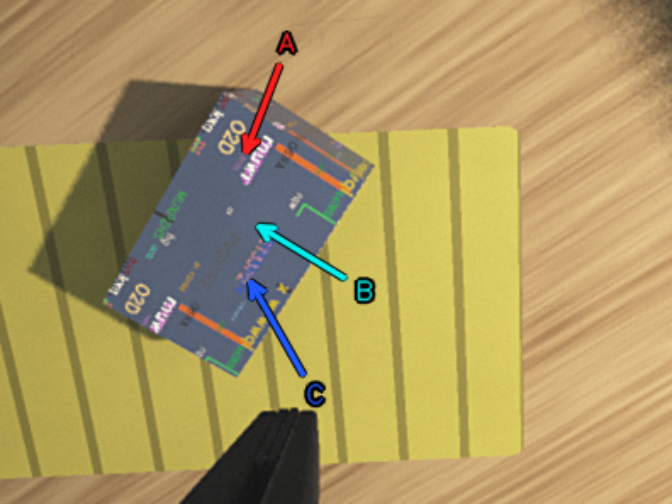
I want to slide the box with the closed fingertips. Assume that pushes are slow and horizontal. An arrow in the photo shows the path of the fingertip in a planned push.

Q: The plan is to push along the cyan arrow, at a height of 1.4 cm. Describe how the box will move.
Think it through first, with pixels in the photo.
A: The push goes from [343, 277] to [259, 226].
In the photo, it goes mostly left.
The center of mass is at [247, 229]. Projected to the push's height, it's at [253, 224].
The push's line passes through the center of mass.
Pushing left, through the center of mass, slides it with almost no turn.
Answer: It slides along with almost no turn.
